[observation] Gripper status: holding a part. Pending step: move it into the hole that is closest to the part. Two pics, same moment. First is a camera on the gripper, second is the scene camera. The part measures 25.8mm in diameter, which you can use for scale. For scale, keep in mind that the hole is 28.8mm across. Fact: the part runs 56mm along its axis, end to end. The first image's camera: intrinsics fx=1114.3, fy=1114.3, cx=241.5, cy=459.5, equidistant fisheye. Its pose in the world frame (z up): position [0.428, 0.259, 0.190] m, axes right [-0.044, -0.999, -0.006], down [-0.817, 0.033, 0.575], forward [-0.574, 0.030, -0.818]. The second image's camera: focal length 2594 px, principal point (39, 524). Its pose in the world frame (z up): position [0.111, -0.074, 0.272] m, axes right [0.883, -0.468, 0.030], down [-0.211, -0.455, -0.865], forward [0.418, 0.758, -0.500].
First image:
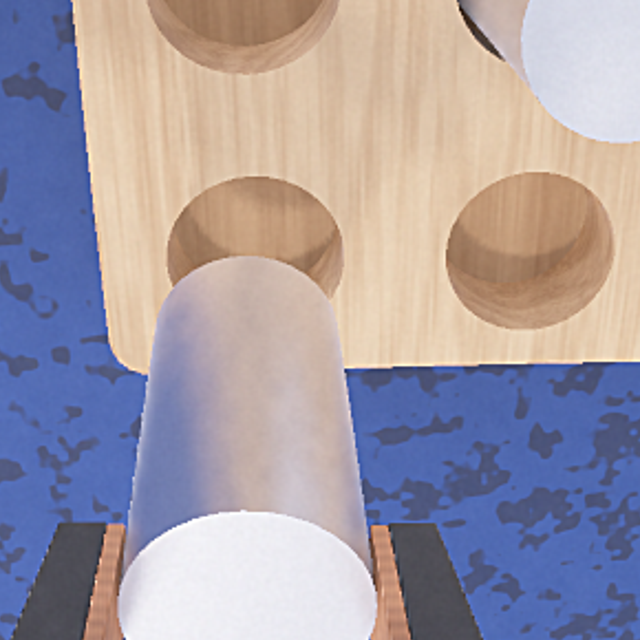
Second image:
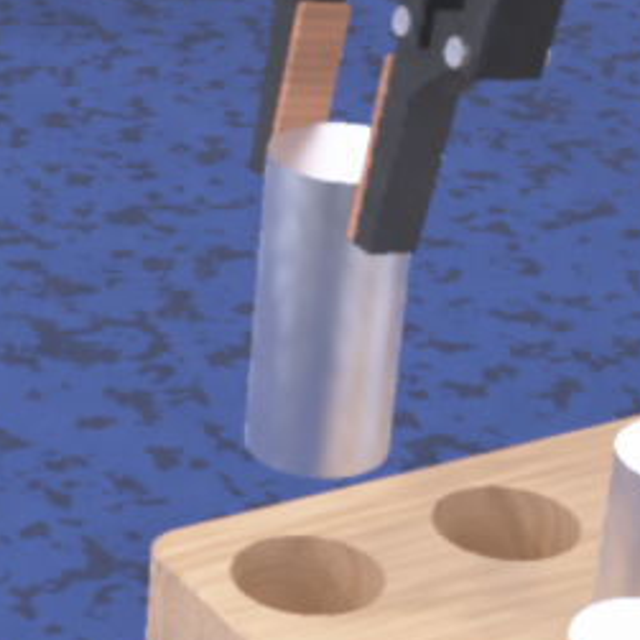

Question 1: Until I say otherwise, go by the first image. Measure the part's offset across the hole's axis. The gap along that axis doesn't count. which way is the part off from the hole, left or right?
left
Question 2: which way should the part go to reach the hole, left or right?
right
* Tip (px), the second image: (316, 443)
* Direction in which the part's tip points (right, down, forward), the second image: [-0.03, 0.86, 0.50]
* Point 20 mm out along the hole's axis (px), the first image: (256, 316)
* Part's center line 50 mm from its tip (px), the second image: (340, 184)
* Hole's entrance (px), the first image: (255, 259)
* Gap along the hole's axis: 27 mm
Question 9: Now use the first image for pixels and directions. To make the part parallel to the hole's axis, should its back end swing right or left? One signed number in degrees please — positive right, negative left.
0
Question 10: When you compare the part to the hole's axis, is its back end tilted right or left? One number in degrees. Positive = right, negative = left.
0
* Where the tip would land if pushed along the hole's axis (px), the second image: (303, 571)
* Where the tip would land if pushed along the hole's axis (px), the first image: (246, 259)
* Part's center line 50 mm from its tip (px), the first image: (247, 575)
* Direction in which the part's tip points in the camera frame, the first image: [0.00, -0.58, 0.82]
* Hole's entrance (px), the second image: (307, 574)
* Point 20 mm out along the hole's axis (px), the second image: (316, 479)
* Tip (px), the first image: (246, 339)
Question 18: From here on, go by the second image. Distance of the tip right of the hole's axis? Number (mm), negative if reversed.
-1
